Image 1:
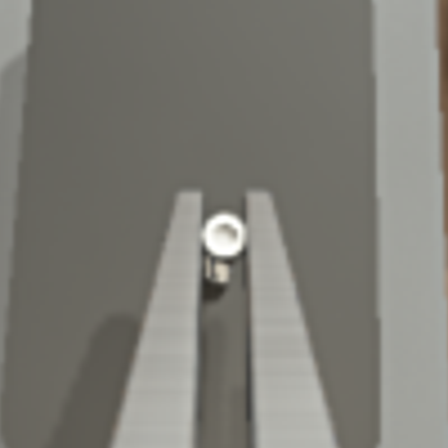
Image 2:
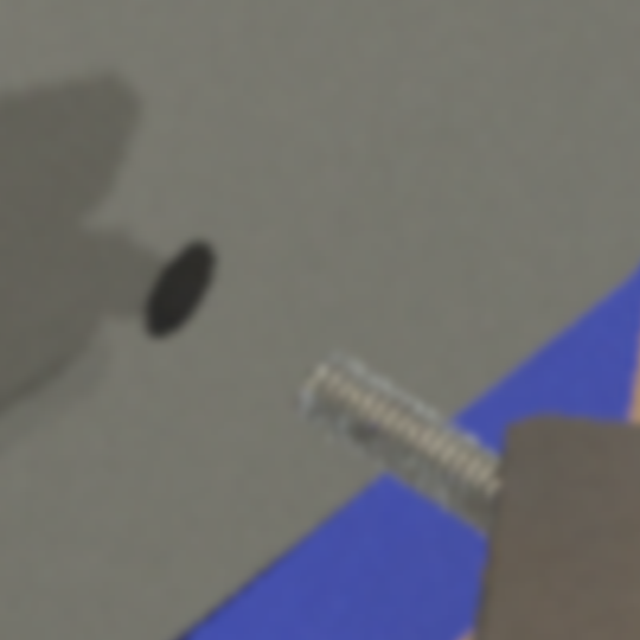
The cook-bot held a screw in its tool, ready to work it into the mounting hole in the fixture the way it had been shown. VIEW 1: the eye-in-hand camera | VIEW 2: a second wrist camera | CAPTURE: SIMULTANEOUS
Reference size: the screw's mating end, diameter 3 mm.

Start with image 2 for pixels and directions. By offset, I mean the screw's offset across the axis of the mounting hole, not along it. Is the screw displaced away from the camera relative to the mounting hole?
Yes
